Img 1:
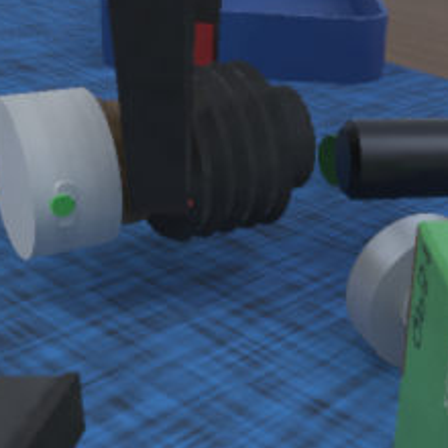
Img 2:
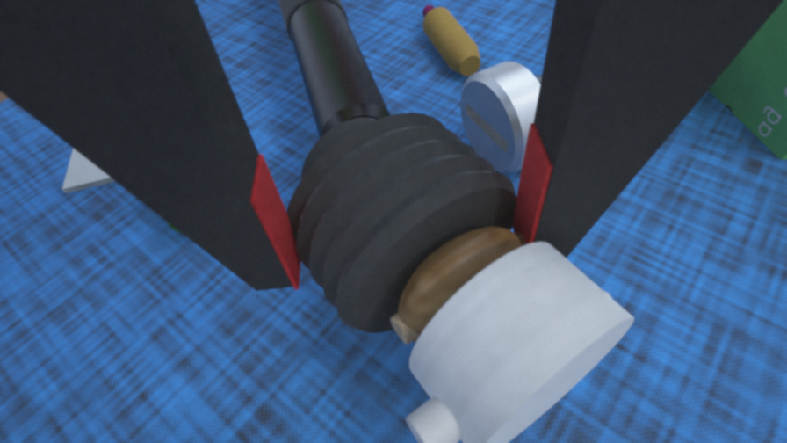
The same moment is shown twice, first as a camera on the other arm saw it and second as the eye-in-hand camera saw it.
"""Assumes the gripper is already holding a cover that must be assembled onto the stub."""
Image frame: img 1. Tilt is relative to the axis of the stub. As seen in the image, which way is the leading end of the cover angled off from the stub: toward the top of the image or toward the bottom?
top

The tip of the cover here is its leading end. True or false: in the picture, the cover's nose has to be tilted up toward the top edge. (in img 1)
False

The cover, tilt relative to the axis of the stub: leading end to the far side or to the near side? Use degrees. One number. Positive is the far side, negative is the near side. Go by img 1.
17

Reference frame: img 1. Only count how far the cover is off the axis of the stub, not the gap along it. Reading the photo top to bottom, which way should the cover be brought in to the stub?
Toward the bottom

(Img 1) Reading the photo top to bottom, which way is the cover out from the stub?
Toward the top

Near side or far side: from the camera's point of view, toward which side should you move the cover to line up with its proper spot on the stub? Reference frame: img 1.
Near side

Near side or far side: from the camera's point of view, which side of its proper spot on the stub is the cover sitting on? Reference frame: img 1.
Far side

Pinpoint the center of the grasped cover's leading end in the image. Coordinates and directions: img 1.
(290, 136)

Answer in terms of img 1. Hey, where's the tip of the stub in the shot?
(342, 160)

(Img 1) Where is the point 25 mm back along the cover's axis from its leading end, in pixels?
(189, 151)

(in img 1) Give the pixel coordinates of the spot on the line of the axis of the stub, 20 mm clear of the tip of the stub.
(257, 162)

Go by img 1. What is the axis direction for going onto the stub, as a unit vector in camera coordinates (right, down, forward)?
[0.95, -0.04, 0.32]

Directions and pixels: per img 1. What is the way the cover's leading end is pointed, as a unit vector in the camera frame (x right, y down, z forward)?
[0.81, -0.18, 0.56]

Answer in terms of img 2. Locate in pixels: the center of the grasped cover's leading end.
(348, 164)

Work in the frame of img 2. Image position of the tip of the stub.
(360, 140)

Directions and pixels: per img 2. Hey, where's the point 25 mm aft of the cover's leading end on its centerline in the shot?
(413, 234)

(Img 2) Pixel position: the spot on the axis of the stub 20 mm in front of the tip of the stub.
(380, 196)

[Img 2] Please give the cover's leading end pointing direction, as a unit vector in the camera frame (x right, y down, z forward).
[-0.56, -0.63, 0.54]

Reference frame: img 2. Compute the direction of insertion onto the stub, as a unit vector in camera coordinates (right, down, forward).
[-0.28, -0.74, 0.61]

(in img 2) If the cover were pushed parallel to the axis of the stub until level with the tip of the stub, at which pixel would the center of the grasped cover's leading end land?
(338, 132)

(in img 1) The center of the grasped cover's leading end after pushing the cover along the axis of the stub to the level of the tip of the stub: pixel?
(338, 135)

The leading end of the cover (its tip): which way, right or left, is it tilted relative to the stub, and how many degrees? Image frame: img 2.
Left, 18°

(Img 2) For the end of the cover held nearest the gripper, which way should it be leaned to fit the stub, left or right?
left

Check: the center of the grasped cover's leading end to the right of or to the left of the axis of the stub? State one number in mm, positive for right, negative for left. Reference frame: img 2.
-4.5
